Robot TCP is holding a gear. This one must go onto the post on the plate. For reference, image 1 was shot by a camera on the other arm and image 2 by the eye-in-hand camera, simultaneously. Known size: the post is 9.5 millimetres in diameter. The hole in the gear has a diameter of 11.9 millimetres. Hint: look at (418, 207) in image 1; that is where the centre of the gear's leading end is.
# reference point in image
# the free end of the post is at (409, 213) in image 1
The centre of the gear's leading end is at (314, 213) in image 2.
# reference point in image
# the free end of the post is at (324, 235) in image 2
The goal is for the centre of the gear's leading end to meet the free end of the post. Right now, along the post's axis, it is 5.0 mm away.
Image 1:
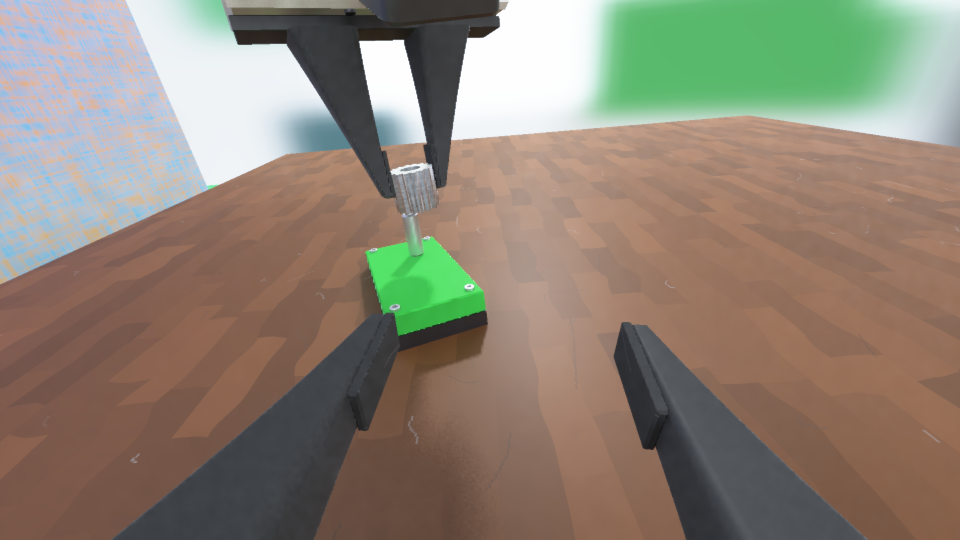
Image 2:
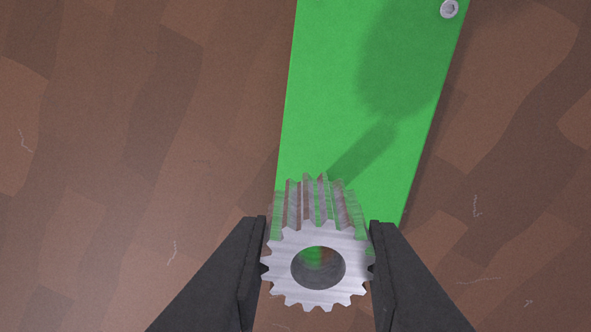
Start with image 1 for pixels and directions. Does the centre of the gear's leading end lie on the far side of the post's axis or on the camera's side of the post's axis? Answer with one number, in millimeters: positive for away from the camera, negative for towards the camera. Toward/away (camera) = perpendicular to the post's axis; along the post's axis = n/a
-9.6
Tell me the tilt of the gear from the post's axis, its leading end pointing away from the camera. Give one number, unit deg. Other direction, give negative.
3
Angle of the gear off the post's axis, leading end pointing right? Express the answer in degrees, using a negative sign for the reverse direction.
3
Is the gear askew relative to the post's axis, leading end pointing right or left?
Right
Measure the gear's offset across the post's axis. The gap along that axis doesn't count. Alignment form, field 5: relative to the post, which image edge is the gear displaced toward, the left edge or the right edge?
Right edge
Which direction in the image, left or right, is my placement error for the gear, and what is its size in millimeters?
Right, 6.2 mm
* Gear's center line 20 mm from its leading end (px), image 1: (411, 173)
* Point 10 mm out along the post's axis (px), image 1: (406, 196)
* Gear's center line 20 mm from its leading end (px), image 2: (317, 261)
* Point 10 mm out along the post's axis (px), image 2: (324, 258)
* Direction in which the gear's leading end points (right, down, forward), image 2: [0.02, -0.41, 0.91]
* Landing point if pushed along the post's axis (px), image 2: (314, 203)
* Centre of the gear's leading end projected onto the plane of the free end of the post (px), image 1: (420, 215)
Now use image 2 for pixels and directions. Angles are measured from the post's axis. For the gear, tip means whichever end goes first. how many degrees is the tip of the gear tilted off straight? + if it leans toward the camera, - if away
-2°
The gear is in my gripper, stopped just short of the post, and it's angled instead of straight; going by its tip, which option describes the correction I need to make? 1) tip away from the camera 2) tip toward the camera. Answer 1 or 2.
2
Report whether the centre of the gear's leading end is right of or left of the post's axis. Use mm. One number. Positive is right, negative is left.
-3.0
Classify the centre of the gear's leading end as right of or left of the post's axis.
Left
